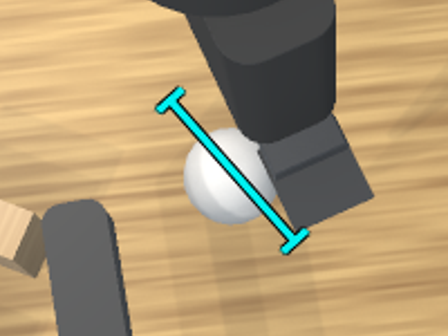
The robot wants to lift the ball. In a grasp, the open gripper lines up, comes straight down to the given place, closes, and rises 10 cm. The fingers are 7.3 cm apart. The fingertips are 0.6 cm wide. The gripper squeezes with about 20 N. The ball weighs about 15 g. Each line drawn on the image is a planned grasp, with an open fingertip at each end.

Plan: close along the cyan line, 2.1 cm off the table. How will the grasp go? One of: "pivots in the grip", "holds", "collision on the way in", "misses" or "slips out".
holds
